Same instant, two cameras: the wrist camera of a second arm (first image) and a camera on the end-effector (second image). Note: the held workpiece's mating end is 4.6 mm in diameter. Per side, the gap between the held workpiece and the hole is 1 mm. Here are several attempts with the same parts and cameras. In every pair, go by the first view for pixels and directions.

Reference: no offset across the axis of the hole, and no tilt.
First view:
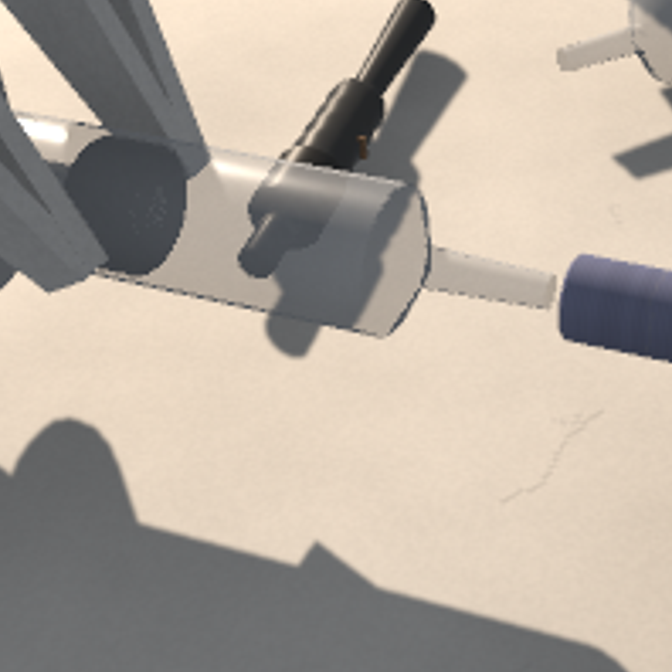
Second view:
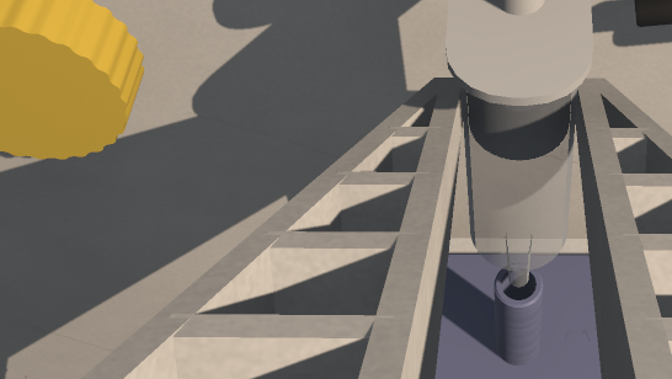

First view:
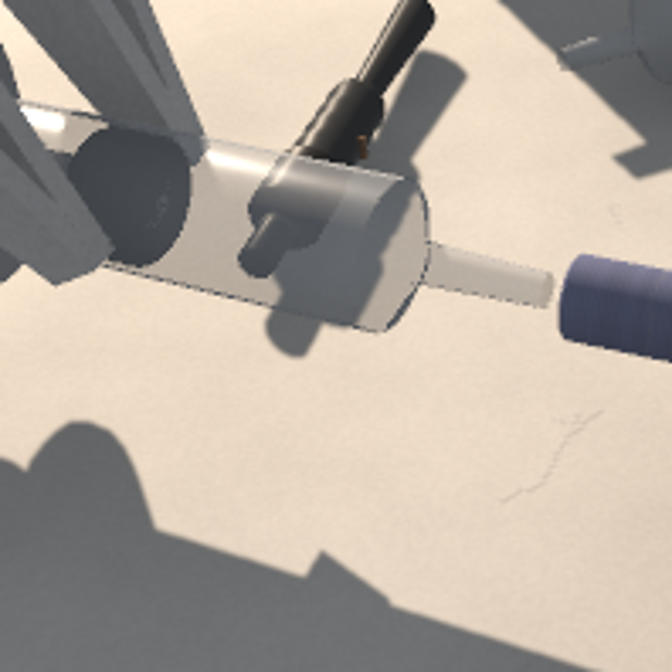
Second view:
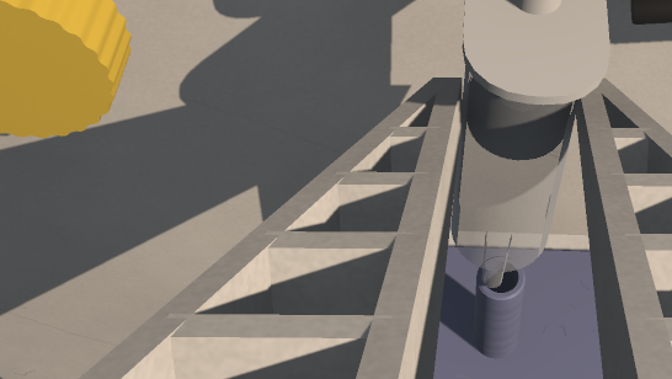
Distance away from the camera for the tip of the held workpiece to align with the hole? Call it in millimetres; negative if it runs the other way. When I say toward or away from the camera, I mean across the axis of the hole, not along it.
2
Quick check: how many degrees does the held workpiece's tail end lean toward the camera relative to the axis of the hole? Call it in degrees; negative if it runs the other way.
-2
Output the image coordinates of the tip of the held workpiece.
(547, 290)
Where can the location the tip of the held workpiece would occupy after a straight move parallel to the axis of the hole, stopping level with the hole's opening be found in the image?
(565, 294)

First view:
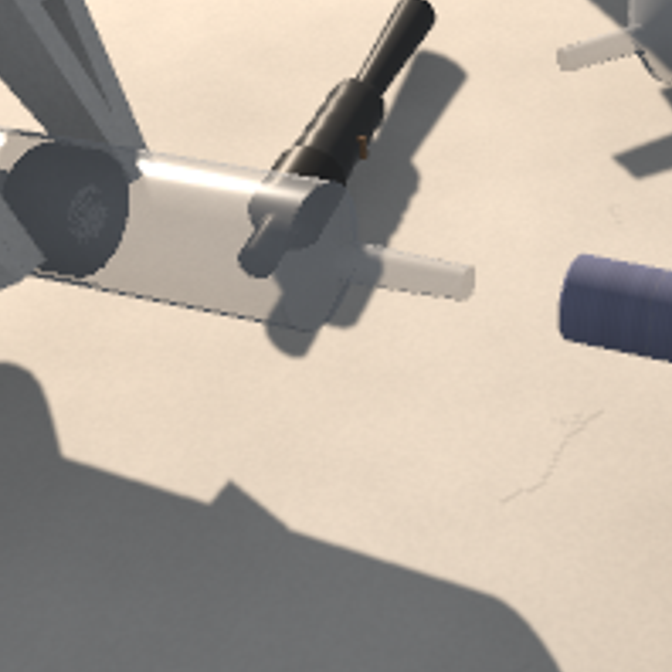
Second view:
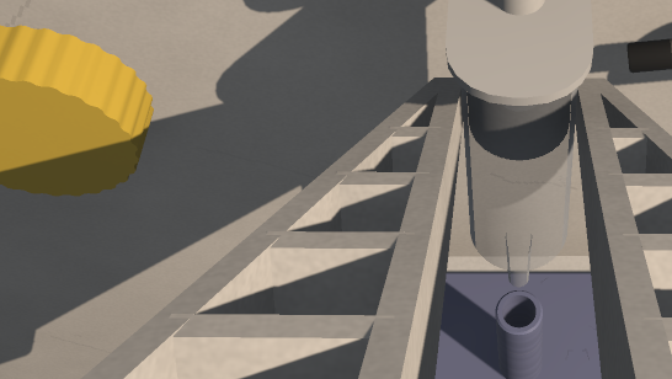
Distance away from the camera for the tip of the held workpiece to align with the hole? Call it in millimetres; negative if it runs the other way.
-1
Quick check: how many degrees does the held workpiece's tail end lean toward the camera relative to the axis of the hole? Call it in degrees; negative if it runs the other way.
-2
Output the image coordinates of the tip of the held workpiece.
(468, 283)
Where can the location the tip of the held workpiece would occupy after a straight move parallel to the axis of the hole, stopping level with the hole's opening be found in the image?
(571, 304)

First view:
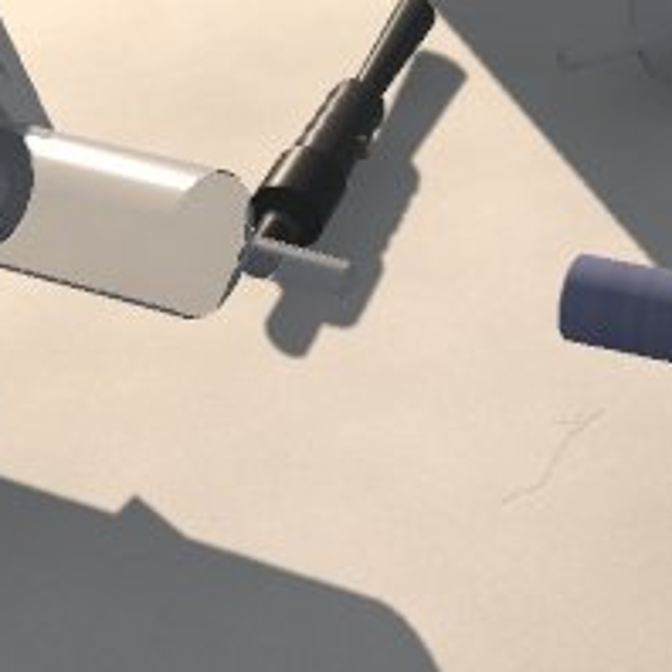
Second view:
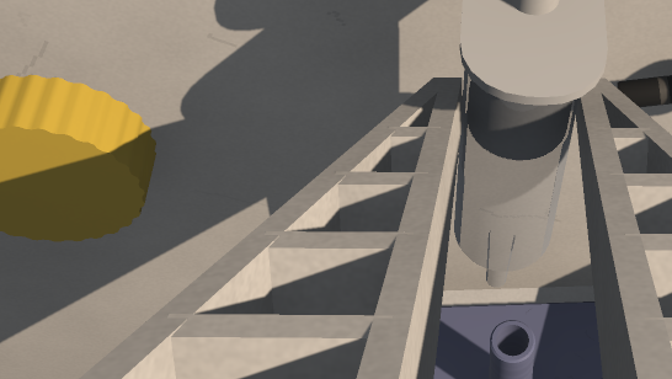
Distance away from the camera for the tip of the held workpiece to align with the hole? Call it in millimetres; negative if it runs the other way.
2
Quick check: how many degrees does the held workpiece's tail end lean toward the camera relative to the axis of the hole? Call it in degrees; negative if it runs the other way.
-2
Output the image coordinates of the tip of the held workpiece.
(349, 280)
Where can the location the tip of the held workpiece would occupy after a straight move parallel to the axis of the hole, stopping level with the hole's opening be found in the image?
(559, 324)

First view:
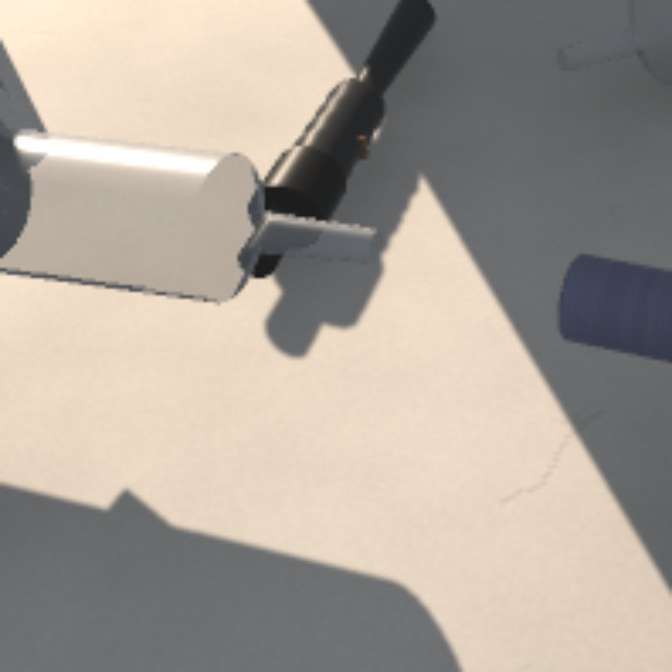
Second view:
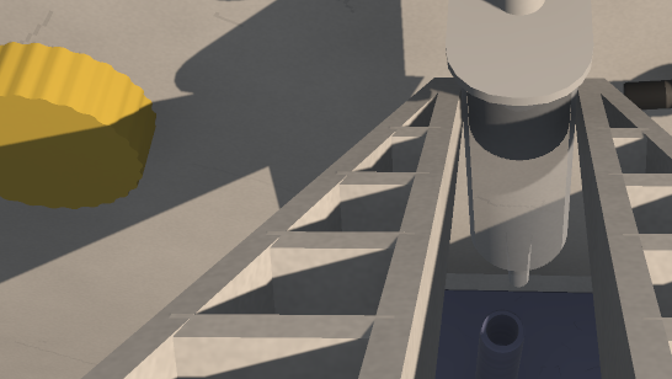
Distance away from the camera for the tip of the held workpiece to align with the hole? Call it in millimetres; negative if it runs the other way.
-1
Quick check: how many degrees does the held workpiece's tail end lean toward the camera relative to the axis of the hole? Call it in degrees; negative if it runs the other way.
2
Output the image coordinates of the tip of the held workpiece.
(376, 246)
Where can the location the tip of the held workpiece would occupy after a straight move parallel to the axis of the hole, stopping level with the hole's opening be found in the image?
(576, 286)

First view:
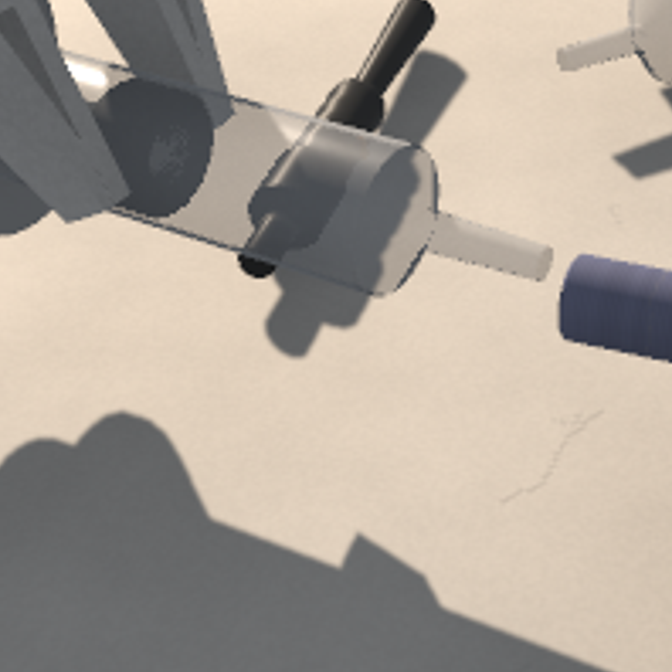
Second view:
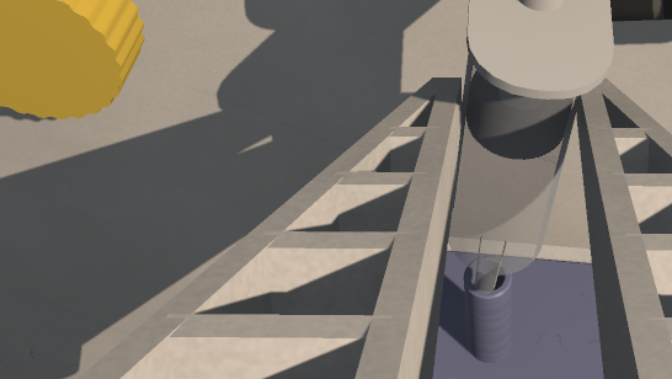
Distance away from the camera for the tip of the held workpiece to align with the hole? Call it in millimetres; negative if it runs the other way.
2
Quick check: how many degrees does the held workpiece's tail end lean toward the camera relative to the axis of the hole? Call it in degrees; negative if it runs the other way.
-5
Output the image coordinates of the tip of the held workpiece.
(544, 264)
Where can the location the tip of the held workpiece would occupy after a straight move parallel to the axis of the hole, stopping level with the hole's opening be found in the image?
(570, 269)
